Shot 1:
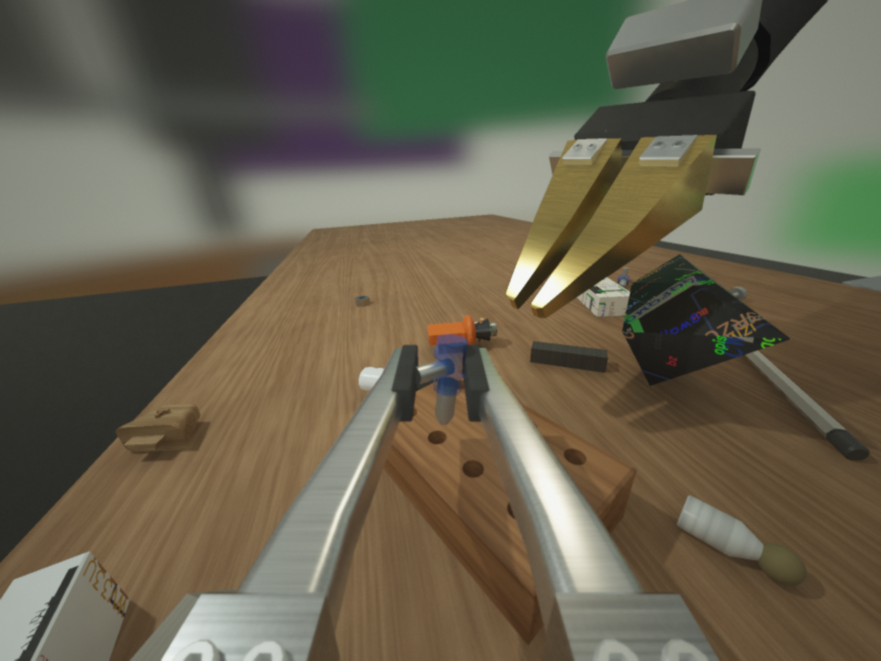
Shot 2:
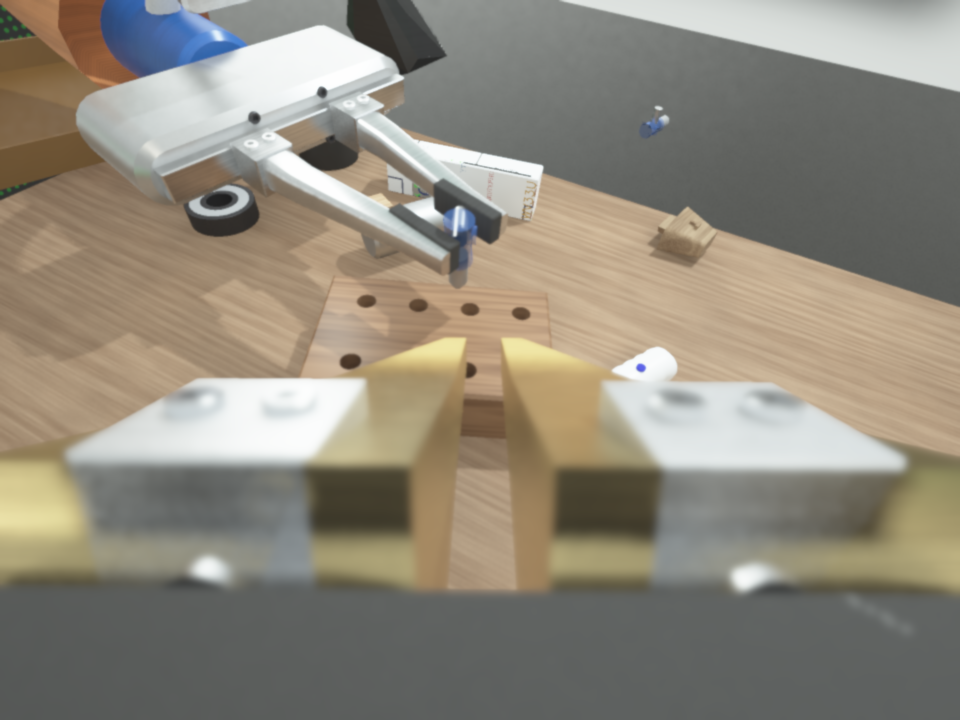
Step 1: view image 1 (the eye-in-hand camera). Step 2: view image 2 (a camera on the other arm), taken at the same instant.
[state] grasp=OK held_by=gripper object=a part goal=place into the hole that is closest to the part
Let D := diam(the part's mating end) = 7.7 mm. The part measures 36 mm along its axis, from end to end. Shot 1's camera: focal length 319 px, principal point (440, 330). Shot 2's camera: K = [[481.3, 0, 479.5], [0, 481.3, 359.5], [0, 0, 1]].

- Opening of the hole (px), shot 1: (437, 437)
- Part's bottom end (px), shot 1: (443, 422)
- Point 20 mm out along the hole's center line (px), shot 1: (434, 399)
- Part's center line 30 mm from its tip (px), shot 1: (451, 354)
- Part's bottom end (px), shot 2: (457, 285)
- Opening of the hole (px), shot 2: (470, 309)
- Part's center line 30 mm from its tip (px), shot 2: (458, 232)
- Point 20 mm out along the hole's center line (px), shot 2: (473, 273)
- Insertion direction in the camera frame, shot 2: [-0.08, 0.64, 0.76]
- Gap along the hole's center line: 12 mm
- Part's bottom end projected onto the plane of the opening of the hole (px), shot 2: (456, 307)
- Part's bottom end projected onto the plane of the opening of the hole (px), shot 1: (444, 445)

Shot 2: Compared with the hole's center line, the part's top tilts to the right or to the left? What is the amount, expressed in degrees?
Left, 1 degree

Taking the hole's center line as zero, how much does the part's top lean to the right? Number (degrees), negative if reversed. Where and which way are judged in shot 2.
-1

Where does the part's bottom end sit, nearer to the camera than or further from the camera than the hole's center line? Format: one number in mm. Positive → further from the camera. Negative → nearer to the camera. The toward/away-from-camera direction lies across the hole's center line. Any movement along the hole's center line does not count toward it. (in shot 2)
+1

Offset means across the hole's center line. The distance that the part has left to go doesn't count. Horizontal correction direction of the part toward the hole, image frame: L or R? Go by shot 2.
R

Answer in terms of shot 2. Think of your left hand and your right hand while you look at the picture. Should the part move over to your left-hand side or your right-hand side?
It should move over to the right-hand side.

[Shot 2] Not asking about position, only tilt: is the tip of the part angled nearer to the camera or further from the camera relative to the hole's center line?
Further

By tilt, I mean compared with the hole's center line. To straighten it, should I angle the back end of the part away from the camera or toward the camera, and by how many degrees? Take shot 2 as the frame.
Away from the camera, 10 degrees

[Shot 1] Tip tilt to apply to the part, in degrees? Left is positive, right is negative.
-8°

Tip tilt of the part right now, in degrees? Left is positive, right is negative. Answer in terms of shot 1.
+8°
